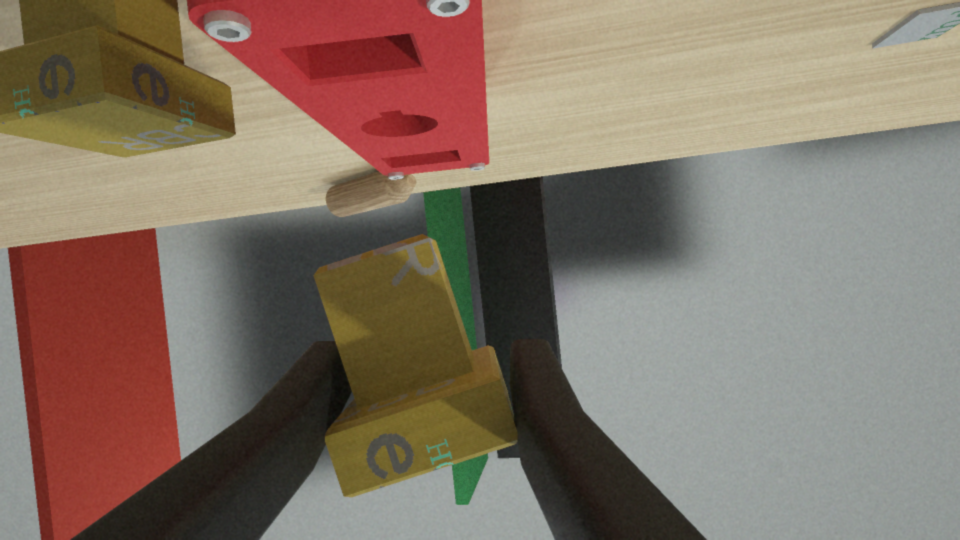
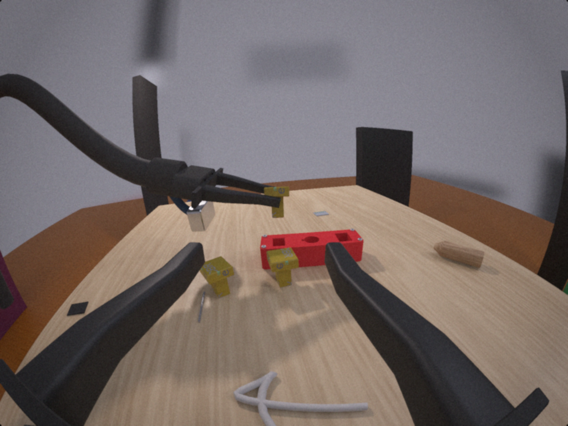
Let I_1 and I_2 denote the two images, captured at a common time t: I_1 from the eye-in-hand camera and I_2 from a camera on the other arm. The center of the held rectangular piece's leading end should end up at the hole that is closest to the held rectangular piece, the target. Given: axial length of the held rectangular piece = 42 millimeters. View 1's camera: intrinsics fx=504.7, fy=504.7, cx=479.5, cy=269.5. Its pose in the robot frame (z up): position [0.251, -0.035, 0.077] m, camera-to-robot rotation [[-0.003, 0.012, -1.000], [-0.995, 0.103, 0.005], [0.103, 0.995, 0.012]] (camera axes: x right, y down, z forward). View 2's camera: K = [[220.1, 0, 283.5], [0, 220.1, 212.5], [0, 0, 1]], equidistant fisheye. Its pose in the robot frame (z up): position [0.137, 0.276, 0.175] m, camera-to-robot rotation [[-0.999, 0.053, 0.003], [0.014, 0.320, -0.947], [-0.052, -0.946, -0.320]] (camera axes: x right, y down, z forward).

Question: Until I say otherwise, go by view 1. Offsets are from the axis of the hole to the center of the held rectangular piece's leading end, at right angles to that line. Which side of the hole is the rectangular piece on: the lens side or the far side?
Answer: the far side
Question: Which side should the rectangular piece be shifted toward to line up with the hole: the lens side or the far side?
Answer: the lens side
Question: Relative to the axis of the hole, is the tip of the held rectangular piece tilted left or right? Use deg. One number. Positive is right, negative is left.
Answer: -12
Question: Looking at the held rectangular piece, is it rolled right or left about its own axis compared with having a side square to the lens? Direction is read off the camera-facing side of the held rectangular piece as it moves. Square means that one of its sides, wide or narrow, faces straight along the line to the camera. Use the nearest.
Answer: Left
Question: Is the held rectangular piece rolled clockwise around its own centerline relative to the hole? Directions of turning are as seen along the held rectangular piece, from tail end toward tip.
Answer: Yes
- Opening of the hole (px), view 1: (355, 62)
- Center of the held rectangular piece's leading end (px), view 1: (377, 251)
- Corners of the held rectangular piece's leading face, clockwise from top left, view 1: (319, 267), (422, 233), (428, 237), (338, 266)
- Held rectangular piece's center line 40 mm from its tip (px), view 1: (437, 432)
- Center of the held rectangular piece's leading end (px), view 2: (278, 216)
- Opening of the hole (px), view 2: (278, 241)
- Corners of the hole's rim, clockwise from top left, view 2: (272, 238), (284, 237), (285, 245), (272, 246)
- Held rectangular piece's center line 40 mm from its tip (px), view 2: (277, 188)
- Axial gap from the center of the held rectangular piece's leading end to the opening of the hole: 39 mm
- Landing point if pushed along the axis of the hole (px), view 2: (279, 241)
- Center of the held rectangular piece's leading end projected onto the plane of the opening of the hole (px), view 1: (357, 65)
